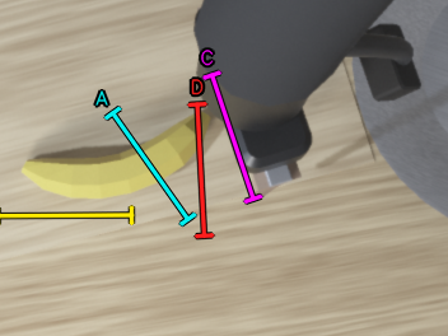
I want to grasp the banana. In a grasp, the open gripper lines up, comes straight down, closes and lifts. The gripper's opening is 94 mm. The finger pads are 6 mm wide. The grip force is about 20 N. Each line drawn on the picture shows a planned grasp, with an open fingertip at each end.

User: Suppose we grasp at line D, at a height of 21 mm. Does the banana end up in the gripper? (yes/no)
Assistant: no
